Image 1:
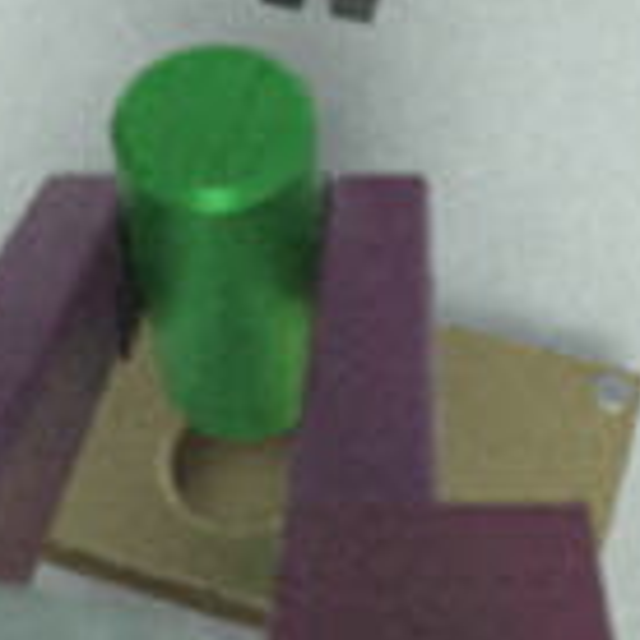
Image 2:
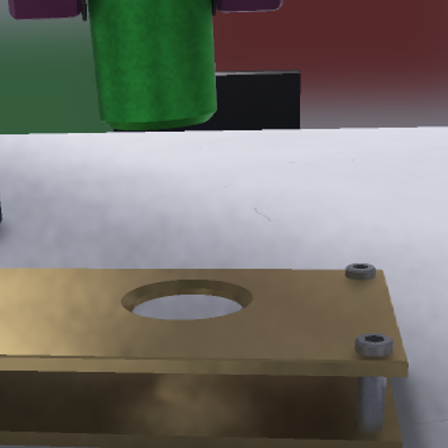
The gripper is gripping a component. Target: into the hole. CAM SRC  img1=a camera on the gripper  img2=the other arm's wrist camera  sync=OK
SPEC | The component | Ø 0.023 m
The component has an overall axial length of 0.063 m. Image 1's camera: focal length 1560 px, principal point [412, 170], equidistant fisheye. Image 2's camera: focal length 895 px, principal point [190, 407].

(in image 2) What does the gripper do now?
Swing the component's top 2° right, pivoting on its leading end. Move the component 4 mm right and 1 mm toward the camera. Then push it straight in.
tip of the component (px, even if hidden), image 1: [242, 372]
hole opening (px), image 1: [240, 457]
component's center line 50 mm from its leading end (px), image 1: [219, 178]
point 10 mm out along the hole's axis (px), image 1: [233, 432]
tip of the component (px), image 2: [159, 122]
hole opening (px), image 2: [186, 298]
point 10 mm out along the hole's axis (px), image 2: [185, 251]
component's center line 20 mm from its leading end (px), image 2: [150, 10]
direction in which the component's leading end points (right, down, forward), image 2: [0.07, 0.90, 0.42]
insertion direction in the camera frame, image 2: [0.03, 0.91, 0.42]
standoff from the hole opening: 36 mm
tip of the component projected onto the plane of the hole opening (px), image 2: [166, 296]
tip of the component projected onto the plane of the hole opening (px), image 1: [263, 469]

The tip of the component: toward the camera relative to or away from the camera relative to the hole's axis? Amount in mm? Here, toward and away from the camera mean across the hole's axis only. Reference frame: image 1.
toward, 3 mm
